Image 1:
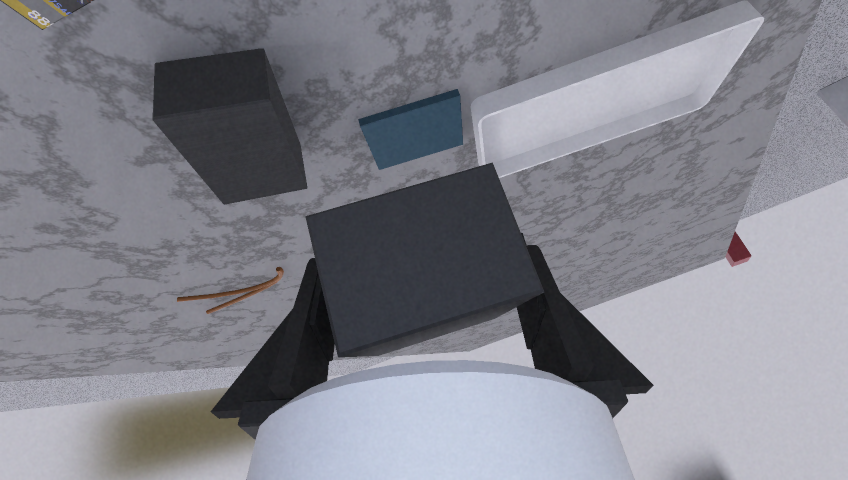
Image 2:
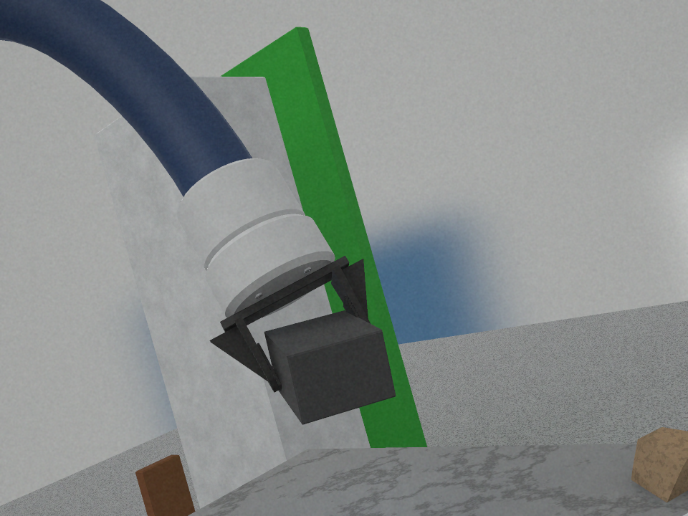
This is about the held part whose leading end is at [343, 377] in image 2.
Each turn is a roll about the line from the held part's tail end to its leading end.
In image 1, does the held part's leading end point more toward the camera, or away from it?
away
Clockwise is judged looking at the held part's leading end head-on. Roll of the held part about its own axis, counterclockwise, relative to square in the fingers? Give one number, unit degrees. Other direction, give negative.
-14
